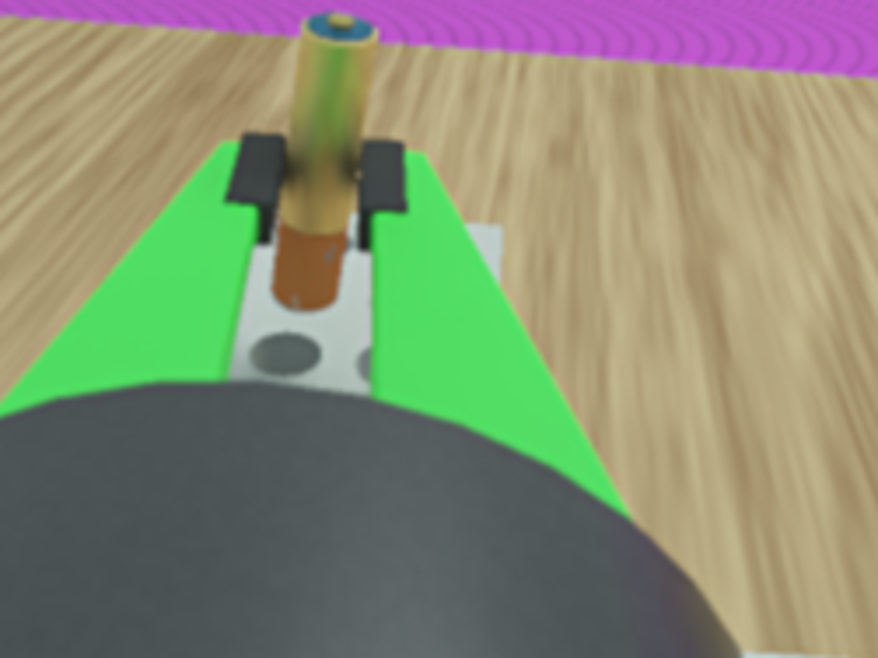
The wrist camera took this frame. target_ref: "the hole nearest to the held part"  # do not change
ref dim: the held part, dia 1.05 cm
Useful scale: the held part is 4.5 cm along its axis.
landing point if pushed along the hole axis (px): (305,357)
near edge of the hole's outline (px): (285,377)
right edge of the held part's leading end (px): (337,294)
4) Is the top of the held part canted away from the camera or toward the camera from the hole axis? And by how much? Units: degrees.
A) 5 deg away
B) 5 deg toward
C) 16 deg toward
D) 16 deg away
B
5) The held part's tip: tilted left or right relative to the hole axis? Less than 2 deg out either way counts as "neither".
left
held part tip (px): (304,292)
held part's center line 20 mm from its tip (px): (319,178)
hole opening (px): (285,353)
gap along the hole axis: 11.7 mm
